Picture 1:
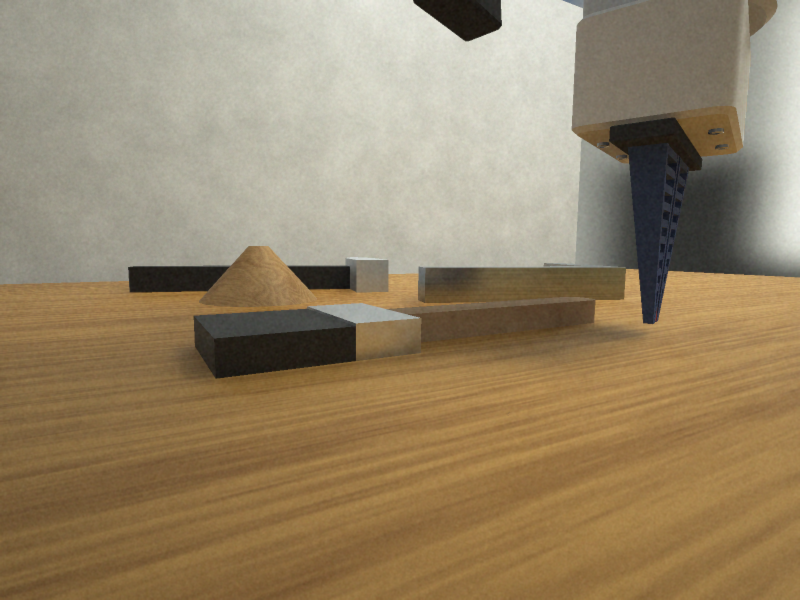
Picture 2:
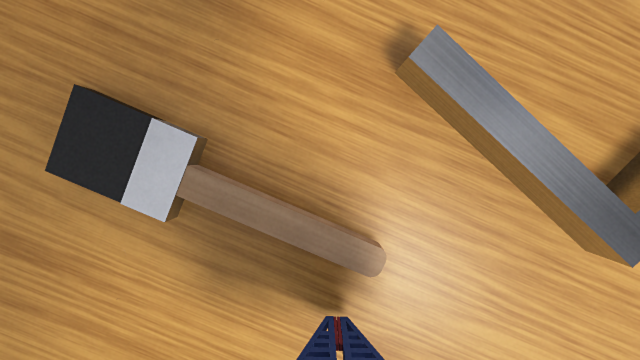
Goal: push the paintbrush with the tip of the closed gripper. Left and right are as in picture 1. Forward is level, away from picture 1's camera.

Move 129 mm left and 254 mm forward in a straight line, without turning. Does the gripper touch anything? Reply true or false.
true
